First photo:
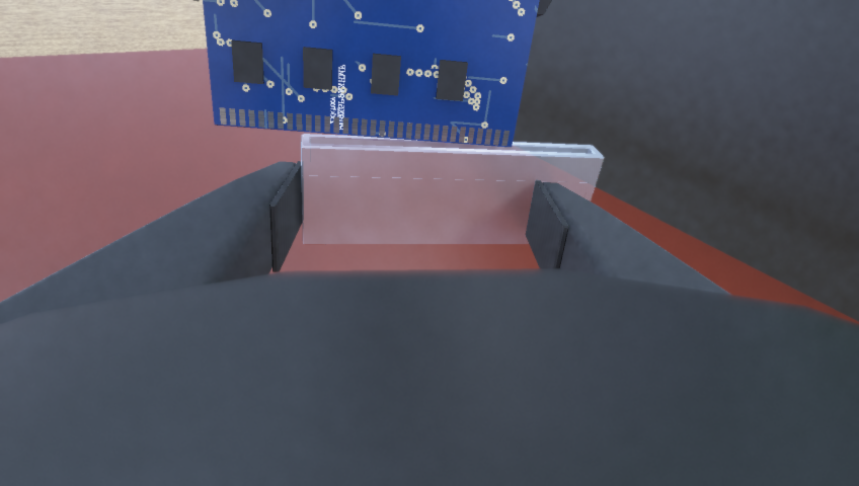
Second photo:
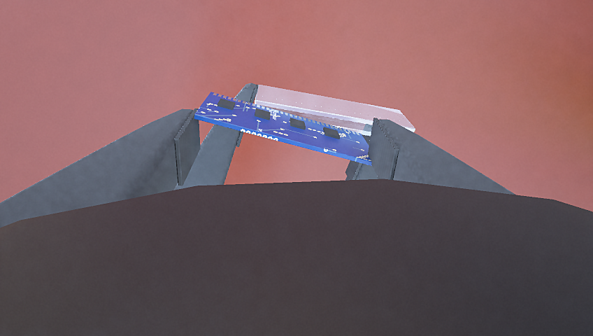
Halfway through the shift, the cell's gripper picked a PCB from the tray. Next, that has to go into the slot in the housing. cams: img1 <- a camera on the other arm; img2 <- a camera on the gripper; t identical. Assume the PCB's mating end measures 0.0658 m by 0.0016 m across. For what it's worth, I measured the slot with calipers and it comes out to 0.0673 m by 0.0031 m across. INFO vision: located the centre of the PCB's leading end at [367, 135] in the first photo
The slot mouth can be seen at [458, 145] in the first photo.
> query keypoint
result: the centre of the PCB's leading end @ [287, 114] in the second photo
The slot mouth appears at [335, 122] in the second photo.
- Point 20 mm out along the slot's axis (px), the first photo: [471, 58]
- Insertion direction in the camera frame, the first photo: [-0.11, 0.83, 0.55]
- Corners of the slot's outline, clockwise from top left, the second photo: [259, 105], [410, 132], [407, 138], [258, 112]
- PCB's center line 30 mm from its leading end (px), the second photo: [290, 138]
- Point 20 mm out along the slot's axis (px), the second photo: [342, 140]
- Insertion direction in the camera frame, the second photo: [-0.04, -0.46, 0.89]
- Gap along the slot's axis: 0.001 m
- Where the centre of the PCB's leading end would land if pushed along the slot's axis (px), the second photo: [287, 113]
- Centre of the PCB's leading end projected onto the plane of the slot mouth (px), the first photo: [367, 141]
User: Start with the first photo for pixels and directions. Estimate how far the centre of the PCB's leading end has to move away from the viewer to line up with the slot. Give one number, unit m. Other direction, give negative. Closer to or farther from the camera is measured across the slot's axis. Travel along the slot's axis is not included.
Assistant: +0.004
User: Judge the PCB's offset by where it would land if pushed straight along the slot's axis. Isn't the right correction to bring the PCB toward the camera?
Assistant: No
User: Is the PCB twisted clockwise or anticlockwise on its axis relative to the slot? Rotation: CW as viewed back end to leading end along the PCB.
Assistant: Clockwise
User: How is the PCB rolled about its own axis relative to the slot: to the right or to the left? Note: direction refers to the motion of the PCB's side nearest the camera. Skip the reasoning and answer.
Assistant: Left
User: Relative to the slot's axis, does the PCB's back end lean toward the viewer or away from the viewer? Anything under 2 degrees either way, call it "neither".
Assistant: Away
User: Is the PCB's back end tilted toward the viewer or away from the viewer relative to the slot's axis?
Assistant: Away
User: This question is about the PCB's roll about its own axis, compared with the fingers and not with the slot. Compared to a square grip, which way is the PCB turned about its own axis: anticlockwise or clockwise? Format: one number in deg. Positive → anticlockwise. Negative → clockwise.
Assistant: -13.0
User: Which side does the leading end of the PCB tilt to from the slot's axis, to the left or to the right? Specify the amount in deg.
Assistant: Right, 0.5 degrees
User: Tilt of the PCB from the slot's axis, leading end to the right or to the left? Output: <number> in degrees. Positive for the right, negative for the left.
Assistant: +0.5
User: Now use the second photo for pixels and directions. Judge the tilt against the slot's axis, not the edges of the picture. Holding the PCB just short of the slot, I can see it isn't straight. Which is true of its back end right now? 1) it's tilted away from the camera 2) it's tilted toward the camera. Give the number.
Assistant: 2
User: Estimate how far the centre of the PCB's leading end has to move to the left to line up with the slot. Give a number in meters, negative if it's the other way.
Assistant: -0.019
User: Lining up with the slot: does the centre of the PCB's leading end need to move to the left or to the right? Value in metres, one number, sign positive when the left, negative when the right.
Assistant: -0.019
